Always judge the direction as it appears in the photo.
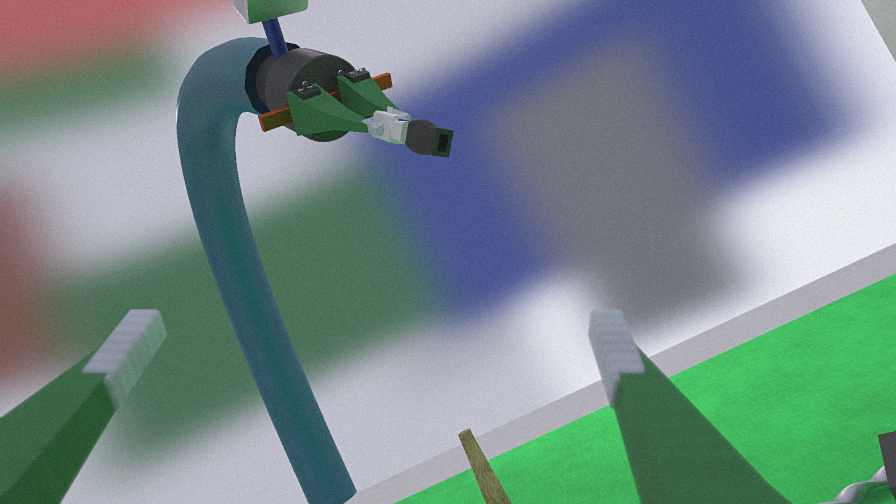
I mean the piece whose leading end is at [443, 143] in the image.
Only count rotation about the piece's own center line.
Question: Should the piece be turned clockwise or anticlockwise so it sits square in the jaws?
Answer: anticlockwise
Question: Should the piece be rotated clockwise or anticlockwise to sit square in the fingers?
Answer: anticlockwise
